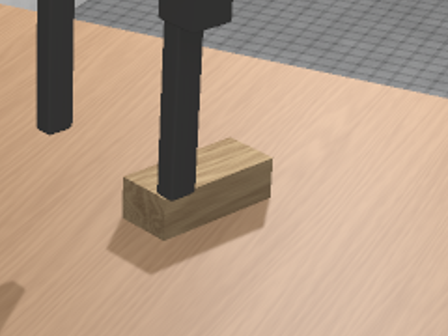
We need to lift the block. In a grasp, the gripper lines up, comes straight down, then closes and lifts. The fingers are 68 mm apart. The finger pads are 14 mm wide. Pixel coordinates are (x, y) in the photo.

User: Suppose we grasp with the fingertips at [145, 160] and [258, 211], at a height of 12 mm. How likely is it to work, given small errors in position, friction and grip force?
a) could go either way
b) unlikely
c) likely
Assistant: c
